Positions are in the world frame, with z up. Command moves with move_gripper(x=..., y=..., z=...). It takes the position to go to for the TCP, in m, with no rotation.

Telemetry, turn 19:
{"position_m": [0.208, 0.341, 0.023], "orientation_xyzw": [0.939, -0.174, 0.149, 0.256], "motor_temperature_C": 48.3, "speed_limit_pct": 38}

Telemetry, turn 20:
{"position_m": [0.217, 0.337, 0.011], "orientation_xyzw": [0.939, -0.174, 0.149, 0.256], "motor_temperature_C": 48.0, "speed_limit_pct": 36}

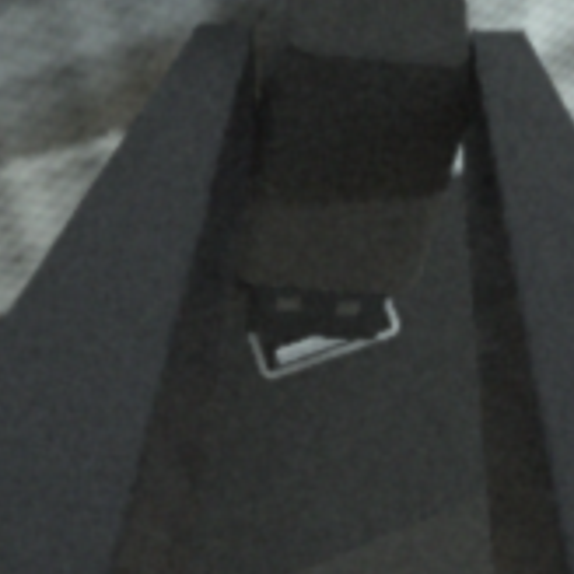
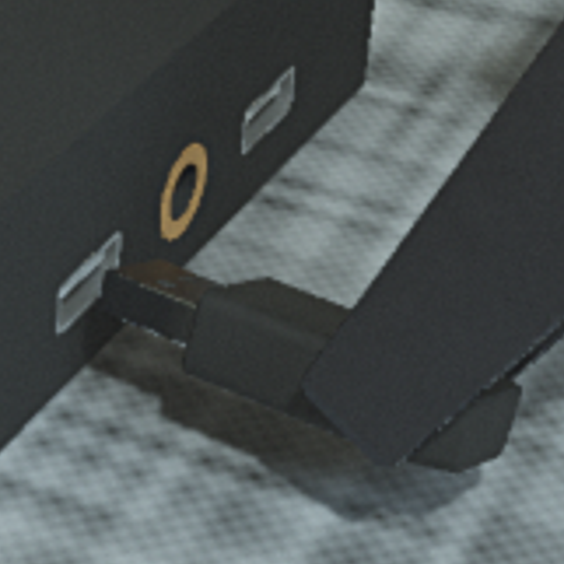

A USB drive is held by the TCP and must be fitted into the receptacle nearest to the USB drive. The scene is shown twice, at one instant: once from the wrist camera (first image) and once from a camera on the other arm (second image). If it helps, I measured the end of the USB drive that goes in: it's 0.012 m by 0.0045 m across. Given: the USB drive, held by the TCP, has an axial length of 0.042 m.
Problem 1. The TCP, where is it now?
[0.217, 0.337, 0.011]
